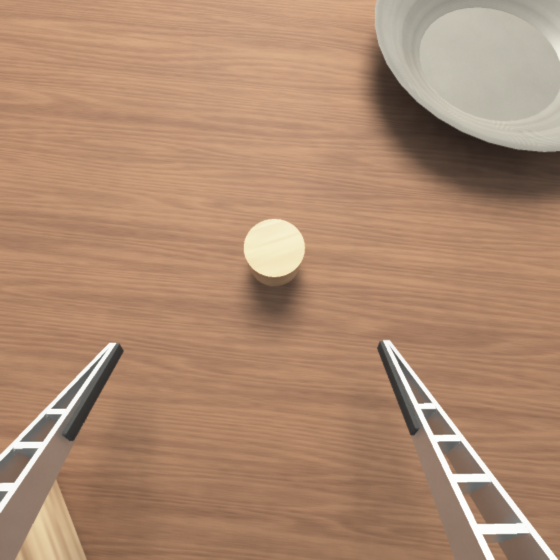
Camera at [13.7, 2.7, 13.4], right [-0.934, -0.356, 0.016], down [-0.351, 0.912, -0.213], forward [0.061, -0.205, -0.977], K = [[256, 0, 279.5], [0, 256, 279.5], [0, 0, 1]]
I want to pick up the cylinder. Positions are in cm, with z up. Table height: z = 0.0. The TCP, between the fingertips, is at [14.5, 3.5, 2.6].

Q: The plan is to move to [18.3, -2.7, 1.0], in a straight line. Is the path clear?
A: Yes.

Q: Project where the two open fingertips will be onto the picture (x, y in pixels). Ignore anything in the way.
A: [131, 205] and [329, 205]

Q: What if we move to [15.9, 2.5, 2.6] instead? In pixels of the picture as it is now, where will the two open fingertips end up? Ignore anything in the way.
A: [104, 311] and [353, 309]

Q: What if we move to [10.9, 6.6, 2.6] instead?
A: [169, 463] and [447, 458]
